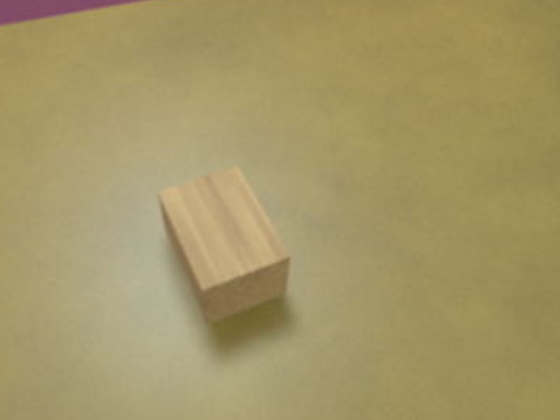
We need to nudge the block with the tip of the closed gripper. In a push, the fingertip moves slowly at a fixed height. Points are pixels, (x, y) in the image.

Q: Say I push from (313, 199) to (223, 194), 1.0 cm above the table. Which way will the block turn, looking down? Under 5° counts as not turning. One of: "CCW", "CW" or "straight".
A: CCW
